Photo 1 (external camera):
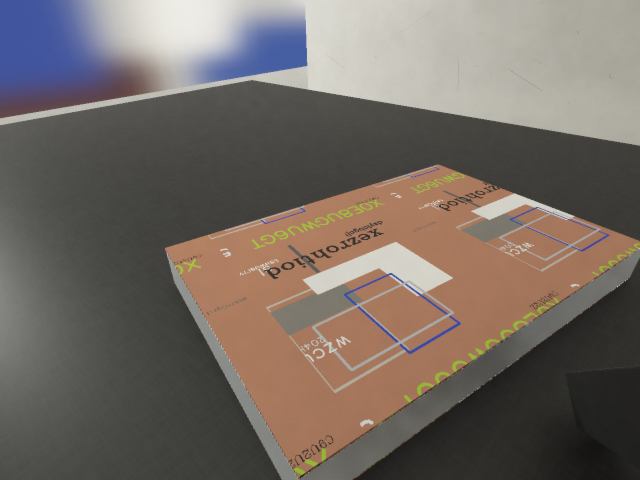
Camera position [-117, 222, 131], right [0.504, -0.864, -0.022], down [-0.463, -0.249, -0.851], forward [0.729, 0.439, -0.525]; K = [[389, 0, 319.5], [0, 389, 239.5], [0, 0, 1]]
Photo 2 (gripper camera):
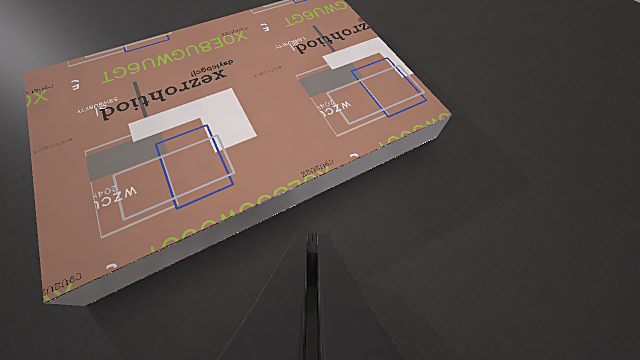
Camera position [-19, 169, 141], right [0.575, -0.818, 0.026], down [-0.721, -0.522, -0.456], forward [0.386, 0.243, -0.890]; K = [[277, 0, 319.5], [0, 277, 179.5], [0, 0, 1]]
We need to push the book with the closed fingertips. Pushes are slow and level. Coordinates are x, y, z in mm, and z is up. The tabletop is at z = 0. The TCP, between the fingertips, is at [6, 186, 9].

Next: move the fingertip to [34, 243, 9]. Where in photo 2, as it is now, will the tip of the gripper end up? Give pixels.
[260, 150]

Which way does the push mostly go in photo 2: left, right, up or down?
up

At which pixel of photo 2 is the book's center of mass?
[238, 107]

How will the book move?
It slides along with almost no turn.
